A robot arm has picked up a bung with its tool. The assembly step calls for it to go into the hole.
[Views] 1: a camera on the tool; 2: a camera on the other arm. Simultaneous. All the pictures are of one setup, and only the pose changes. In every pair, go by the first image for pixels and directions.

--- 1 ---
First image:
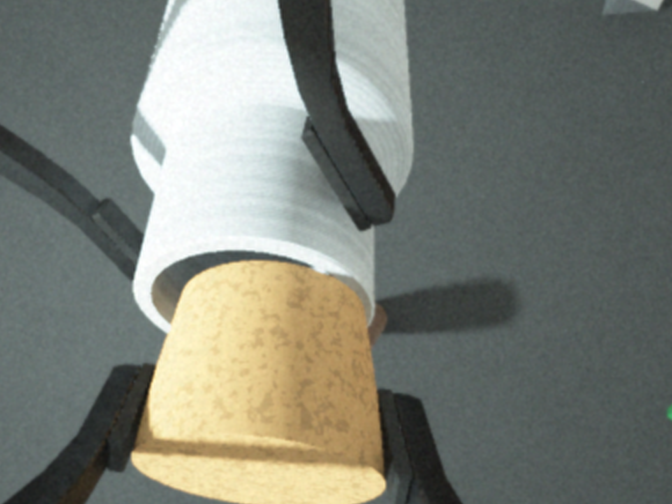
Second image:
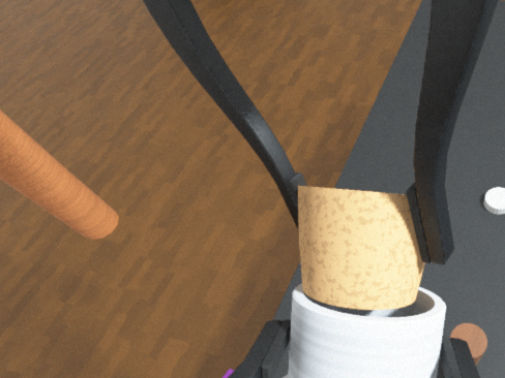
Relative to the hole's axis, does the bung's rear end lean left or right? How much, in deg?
0°

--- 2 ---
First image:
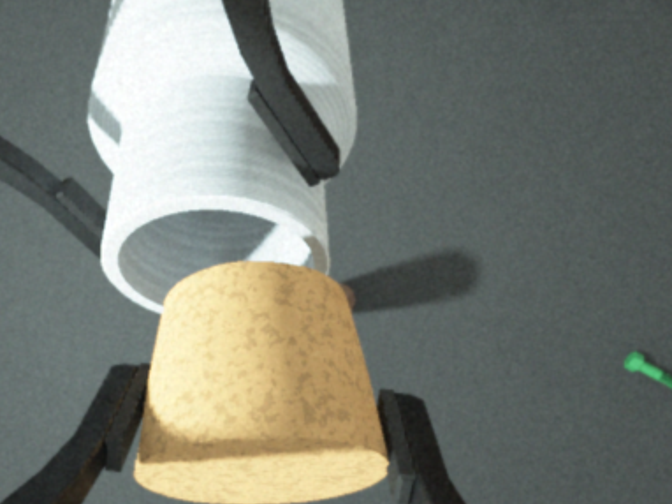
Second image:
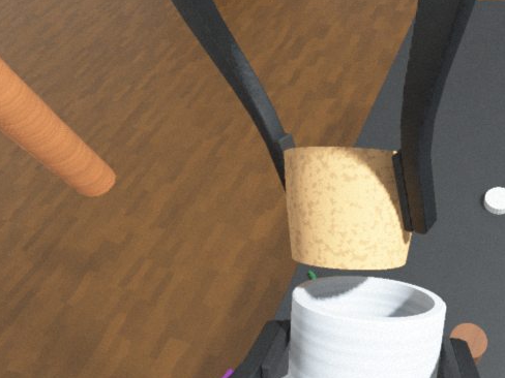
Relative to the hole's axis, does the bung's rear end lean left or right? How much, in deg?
Right, 2°
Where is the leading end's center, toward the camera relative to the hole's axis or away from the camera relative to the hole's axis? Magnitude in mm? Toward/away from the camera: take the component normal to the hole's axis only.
Toward, 1 mm

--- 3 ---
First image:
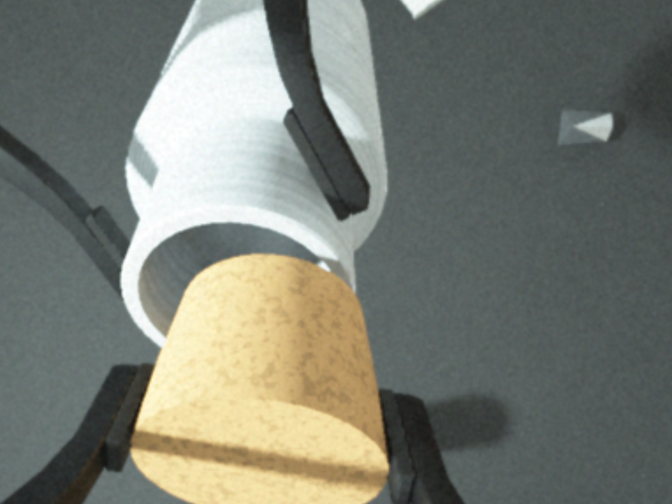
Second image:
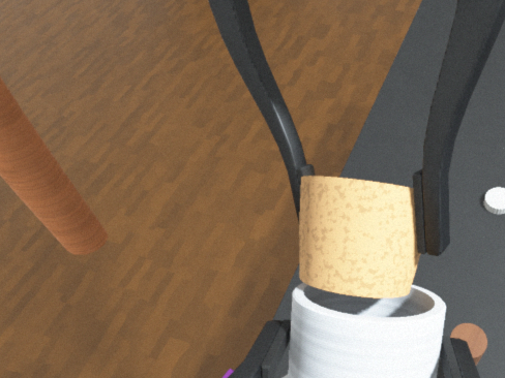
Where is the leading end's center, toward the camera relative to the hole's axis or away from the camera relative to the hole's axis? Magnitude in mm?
Away, 1 mm

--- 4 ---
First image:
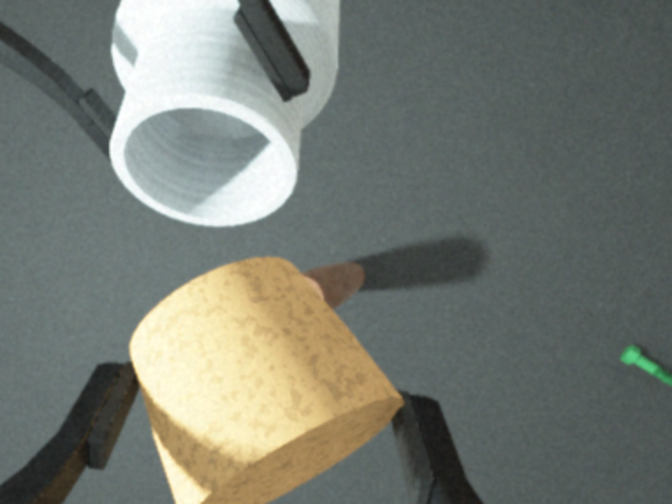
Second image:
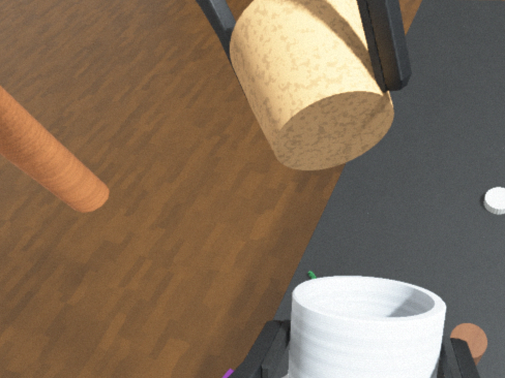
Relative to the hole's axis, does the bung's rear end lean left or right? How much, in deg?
Right, 33°
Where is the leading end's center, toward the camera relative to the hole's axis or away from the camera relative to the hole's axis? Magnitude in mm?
Toward, 9 mm
